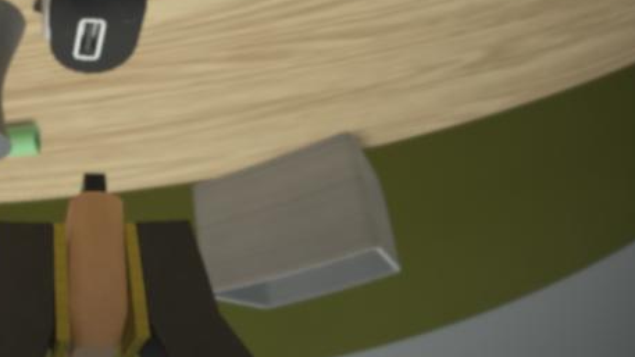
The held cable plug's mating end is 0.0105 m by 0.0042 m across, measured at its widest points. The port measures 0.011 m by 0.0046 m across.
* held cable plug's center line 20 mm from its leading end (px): (92, 284)
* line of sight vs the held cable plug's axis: 56°
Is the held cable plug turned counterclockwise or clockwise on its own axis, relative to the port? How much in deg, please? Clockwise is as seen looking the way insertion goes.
2° counterclockwise
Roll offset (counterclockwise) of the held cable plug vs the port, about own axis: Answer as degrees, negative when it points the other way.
2
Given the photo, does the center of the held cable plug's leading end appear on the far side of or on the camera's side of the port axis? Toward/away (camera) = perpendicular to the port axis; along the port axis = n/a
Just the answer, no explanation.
far side
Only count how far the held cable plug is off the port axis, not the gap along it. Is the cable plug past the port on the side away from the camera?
Yes
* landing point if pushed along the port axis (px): (79, 43)
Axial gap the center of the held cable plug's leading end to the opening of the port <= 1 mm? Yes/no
no
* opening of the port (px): (89, 39)
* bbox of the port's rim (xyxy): [76, 21, 102, 57]
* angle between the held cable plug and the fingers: 3°
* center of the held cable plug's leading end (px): (91, 188)
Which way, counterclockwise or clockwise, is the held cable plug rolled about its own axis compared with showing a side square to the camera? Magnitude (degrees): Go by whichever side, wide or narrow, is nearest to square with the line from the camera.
8° clockwise
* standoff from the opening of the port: 42 mm
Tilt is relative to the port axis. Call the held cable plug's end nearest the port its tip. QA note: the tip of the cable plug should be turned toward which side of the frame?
Left
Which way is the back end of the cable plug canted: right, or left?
It's canted left.
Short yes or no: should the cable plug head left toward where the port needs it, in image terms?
No
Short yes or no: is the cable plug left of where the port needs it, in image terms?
Yes
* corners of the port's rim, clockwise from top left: (83, 21), (102, 22), (95, 57), (76, 55)
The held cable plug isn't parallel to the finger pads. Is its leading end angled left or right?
right
